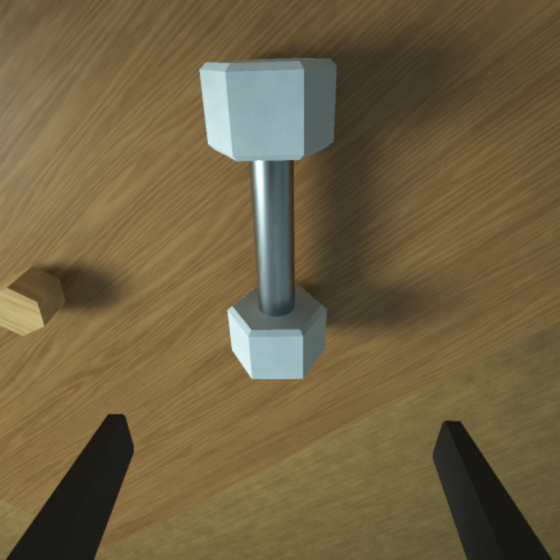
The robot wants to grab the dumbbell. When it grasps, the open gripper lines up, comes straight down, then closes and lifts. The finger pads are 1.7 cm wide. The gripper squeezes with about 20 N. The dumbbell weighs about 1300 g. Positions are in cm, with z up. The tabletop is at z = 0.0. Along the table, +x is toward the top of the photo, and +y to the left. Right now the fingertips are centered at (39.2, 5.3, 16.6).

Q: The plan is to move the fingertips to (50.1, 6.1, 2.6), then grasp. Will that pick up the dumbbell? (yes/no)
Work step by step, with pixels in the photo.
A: Open fingertips: (173, 13) and (368, 14)
Their height above the table: 2.6 cm
Way in: clear.
Between the pads: nothing. They close 0.9 cm to the side of it.
Answer: no
